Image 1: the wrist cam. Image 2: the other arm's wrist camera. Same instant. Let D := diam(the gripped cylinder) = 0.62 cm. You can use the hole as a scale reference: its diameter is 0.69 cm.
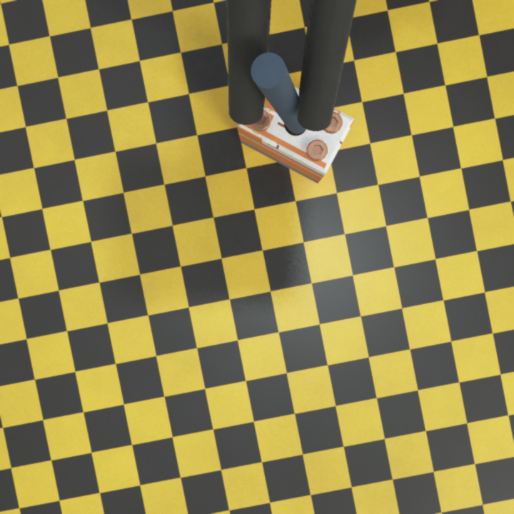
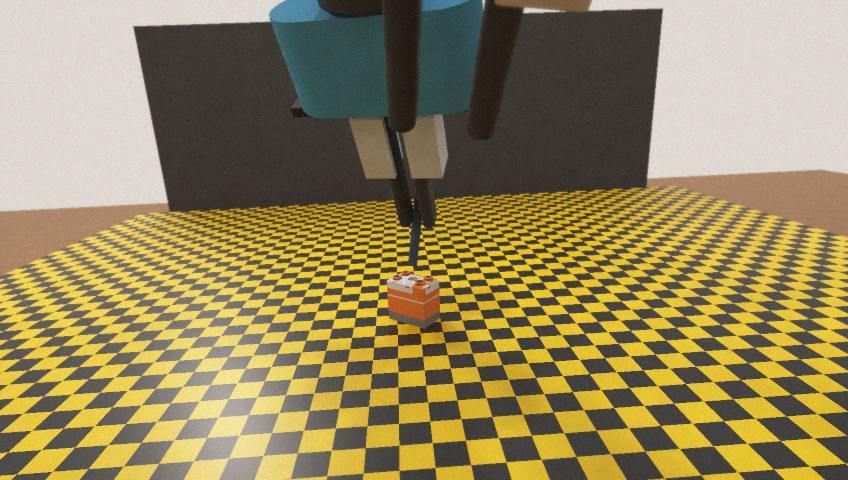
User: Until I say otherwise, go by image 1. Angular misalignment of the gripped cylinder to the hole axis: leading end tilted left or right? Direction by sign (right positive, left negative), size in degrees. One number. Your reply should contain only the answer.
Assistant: +8

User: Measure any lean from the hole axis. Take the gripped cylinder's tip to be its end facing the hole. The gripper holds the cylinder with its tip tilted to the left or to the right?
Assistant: The tip is tilted to the right.

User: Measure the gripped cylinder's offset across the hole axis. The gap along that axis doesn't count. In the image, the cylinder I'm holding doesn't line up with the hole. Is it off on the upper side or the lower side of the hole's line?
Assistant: lower

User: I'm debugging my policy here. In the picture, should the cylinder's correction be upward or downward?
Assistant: Upward

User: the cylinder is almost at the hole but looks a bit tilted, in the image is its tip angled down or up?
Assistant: its tip is angled up.

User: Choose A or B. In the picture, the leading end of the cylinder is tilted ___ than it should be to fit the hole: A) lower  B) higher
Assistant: B
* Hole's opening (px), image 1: [295, 124]
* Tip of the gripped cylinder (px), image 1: [297, 122]
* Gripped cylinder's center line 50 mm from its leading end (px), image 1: [275, 82]
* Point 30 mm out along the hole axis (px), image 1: [301, 98]
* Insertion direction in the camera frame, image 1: [0.02, -0.02, 1.00]
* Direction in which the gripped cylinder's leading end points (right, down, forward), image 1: [0.15, -0.07, 0.99]
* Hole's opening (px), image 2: [412, 278]
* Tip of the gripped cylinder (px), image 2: [412, 264]
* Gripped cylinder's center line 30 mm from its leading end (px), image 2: [416, 220]
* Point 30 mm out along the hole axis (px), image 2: [410, 235]
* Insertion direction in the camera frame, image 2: [0.04, 0.96, 0.28]
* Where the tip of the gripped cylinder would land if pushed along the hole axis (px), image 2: [413, 278]
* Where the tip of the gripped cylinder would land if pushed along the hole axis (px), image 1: [295, 129]

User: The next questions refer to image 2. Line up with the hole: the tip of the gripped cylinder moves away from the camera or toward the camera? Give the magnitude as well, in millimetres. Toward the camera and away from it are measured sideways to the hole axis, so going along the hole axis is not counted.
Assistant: Toward, 1.4 mm

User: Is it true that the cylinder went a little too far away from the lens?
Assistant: Yes
